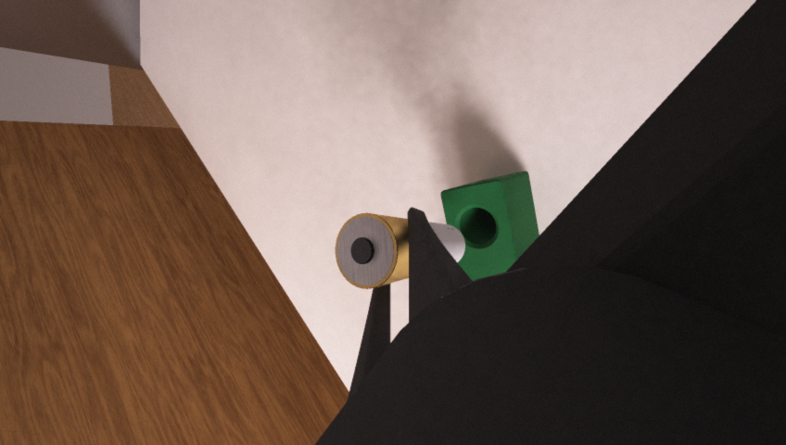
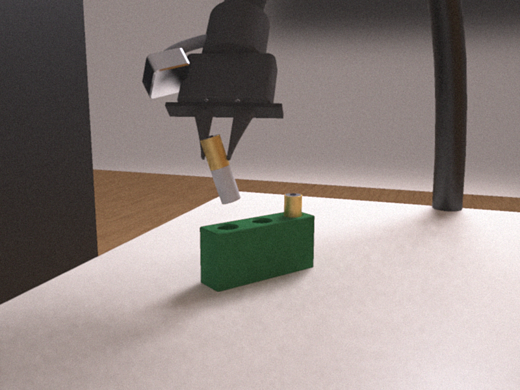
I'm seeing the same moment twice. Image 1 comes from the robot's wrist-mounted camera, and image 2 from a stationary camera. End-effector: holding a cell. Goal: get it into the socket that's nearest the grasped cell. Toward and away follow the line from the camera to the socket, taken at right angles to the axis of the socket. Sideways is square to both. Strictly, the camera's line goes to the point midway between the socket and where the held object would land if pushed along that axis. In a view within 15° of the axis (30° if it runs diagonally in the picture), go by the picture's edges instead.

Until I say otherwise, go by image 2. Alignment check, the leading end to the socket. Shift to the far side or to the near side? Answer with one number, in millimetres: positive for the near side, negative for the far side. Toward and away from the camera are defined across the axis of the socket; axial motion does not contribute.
-4
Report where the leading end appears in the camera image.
(231, 201)
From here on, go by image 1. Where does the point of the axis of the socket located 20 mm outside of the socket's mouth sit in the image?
(461, 235)
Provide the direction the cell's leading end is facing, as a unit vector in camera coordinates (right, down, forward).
[0.46, 0.05, 0.88]
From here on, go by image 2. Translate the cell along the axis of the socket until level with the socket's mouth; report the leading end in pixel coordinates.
(231, 227)
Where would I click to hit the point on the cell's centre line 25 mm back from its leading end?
(223, 178)
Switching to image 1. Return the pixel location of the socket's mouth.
(475, 227)
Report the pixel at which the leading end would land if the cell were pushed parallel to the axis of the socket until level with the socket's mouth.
(467, 231)
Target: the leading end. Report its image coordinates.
(444, 245)
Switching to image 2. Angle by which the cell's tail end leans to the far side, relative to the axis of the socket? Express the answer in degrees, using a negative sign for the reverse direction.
1.8
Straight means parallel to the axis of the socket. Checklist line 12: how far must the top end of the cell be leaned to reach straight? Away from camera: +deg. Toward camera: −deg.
-1.8°
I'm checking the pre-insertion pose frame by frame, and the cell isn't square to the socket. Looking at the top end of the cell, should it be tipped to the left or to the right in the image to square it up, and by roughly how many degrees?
To the right, about 17.9°
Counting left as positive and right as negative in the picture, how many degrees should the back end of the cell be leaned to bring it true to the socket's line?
-17.9°
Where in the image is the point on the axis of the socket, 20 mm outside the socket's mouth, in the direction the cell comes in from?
(226, 208)
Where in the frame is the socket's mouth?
(226, 226)
